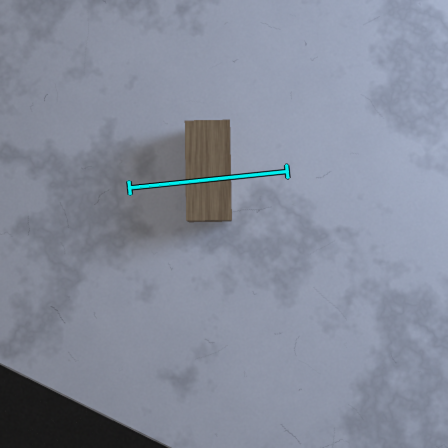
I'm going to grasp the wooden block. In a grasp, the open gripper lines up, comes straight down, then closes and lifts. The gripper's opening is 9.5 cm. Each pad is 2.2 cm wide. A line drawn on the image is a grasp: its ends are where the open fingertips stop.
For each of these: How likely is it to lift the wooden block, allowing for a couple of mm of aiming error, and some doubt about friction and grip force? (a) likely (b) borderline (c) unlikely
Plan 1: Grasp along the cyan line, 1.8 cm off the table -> a
